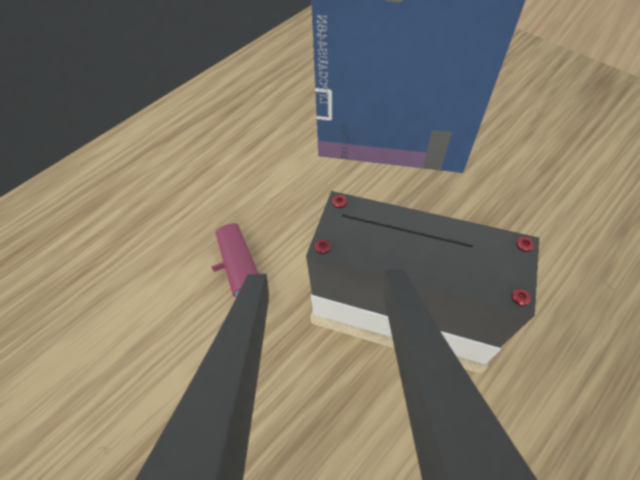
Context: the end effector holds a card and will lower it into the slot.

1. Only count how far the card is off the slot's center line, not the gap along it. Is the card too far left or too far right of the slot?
left
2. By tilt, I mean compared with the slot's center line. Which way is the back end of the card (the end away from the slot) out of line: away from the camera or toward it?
Away from the camera
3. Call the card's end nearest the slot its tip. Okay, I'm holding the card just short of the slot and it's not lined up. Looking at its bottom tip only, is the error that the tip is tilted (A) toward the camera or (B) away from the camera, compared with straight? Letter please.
A
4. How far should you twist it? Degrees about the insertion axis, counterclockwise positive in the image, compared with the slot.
-7
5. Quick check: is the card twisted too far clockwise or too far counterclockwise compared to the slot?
counterclockwise
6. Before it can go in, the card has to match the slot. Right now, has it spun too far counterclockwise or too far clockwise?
counterclockwise
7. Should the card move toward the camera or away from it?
toward
